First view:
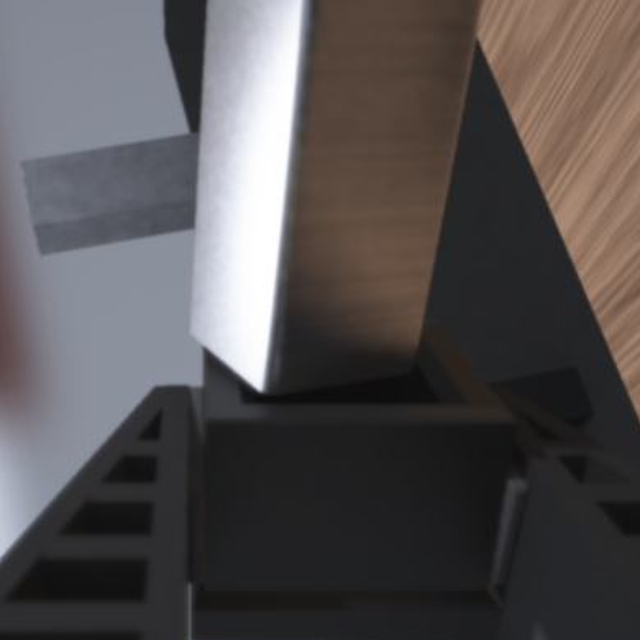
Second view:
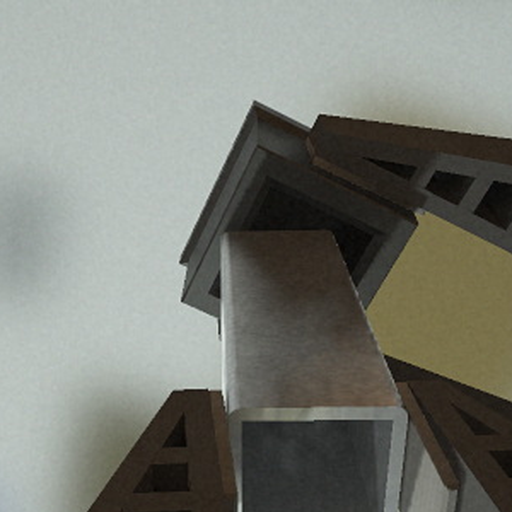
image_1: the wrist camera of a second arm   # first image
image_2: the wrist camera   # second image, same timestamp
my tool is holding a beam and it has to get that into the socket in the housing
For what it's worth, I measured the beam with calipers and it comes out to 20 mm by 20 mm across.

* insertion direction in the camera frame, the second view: [0.07, -0.54, 0.84]
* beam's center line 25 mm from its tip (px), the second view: [286, 338]
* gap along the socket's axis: 1 mm
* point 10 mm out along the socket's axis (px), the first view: [345, 278]
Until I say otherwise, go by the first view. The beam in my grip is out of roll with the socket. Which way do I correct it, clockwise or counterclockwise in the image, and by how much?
Clockwise, by 26°.
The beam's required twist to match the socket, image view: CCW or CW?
CW
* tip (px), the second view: [275, 285]
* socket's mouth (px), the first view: [338, 362]
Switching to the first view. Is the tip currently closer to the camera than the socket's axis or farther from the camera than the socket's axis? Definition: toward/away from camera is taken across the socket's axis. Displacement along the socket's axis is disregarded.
farther
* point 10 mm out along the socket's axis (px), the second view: [297, 285]
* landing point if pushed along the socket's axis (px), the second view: [275, 283]
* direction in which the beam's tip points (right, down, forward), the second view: [0.02, -0.50, 0.86]
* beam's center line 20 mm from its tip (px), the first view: [318, 176]
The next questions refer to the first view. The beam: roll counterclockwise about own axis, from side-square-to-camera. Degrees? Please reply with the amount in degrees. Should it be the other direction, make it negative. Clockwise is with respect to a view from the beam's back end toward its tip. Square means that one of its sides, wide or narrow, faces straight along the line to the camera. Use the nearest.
34
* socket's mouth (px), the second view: [295, 264]
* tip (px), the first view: [297, 349]
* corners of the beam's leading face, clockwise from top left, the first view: [184, 329], [322, 313], [418, 371], [266, 396]
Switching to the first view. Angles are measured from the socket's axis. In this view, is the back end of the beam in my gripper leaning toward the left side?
No
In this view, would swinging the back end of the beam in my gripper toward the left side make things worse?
No
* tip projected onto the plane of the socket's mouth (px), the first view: [297, 357]
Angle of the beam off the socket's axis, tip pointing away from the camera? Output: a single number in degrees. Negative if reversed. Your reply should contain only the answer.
1
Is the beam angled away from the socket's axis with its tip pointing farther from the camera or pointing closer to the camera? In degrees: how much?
1 degree farther
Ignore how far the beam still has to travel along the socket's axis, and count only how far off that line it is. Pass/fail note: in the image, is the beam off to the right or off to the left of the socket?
Off to the left
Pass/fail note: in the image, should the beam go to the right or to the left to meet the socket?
To the right
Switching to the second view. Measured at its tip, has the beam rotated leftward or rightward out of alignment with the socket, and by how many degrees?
Leftward, 3°
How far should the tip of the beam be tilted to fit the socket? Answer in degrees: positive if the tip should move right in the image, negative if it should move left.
+3°
